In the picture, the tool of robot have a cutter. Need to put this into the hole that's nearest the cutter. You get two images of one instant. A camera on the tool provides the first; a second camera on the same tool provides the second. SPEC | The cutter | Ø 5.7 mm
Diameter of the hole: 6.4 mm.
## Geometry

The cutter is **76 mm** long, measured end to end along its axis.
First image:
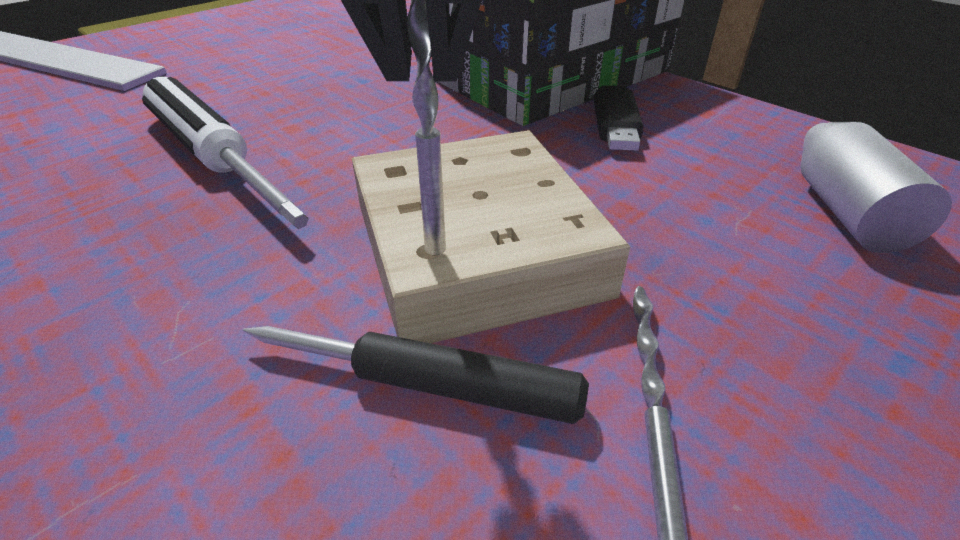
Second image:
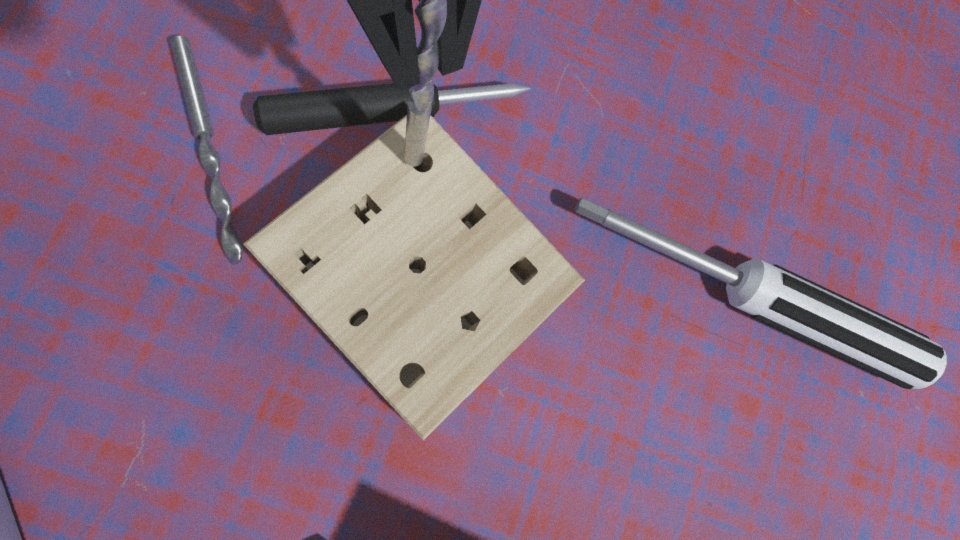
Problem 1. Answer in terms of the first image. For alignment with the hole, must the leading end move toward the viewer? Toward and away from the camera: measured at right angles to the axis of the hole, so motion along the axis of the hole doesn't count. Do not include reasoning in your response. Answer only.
no
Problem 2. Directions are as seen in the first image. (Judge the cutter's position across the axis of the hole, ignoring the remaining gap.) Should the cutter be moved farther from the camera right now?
Yes
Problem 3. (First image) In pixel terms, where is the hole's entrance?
(428, 251)
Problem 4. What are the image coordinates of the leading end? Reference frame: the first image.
(435, 250)
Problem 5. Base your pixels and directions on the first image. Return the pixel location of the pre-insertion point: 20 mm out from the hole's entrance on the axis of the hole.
(422, 187)
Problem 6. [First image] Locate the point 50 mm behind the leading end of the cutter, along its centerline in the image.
(422, 59)
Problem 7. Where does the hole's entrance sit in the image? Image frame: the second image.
(422, 162)
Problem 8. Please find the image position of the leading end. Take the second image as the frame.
(413, 157)
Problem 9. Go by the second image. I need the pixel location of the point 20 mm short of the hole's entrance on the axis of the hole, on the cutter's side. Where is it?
(426, 133)
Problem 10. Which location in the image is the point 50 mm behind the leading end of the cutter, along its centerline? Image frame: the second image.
(424, 66)
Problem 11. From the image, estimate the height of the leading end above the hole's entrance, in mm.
1.7 mm
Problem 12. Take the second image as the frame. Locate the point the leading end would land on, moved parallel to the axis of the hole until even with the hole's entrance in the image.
(413, 160)
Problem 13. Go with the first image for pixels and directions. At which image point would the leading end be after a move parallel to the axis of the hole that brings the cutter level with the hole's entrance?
(435, 255)
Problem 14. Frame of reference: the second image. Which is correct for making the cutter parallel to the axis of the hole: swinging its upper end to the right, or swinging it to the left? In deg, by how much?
0 degrees
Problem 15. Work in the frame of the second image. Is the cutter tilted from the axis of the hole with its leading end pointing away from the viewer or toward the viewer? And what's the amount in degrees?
0 degrees
